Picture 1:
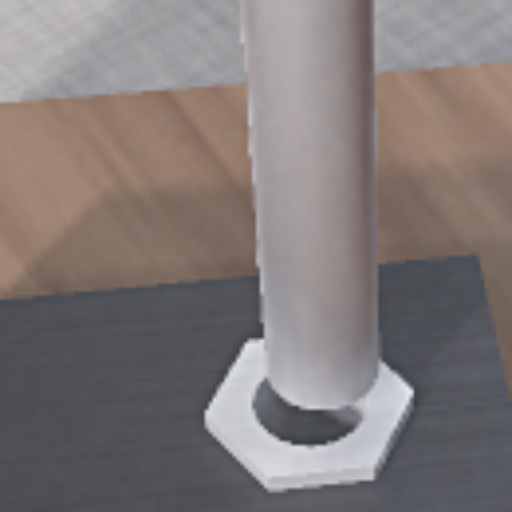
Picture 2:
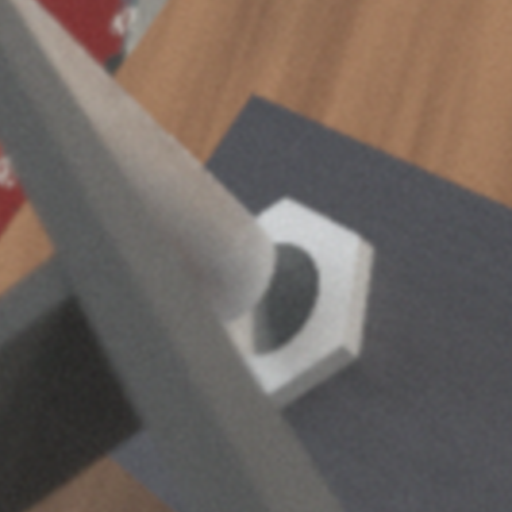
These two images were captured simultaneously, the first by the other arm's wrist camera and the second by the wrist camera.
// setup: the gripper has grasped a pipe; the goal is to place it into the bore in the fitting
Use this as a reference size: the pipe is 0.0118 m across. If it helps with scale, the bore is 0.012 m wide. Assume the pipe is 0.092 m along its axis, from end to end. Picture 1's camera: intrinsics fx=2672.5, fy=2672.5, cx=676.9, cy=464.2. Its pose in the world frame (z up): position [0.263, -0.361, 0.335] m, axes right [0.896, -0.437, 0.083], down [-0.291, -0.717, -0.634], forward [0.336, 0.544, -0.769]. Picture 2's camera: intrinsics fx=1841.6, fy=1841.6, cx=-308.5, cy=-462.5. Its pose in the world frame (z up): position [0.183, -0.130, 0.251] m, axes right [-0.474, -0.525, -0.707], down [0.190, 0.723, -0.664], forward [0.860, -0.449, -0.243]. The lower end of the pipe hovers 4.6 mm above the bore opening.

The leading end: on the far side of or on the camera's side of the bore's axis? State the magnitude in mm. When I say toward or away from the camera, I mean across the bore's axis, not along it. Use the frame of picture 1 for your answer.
far side, 1 mm

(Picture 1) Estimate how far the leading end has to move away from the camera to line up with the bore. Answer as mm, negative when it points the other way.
-1

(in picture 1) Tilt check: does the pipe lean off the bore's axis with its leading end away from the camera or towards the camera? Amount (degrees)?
away, 2 degrees

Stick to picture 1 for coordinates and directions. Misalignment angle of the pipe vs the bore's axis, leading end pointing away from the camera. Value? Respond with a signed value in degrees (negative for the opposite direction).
2
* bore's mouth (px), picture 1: [310, 402]
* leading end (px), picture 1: [323, 366]
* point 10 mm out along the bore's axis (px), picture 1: [308, 338]
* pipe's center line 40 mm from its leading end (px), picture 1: [311, 92]
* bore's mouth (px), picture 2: [267, 298]
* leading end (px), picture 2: [222, 273]
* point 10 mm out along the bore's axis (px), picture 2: [201, 239]
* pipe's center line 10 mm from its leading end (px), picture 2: [159, 211]
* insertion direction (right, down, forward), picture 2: [0.71, 0.66, 0.24]
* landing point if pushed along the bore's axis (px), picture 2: [252, 299]
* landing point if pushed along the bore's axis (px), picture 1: [323, 395]

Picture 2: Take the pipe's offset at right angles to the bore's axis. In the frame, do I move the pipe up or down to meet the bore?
up

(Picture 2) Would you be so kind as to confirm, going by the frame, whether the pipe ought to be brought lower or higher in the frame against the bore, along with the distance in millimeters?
Higher, 1 mm
